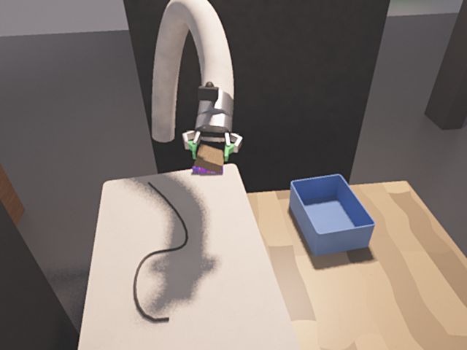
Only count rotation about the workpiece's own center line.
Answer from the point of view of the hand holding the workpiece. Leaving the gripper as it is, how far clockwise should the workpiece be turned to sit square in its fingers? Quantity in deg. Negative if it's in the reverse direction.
+15.3
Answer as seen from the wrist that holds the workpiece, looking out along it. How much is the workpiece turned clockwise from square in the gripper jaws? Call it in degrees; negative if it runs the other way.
-15.3
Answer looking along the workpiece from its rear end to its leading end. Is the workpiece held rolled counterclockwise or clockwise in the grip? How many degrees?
15.3° counterclockwise
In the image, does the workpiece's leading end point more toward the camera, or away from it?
toward
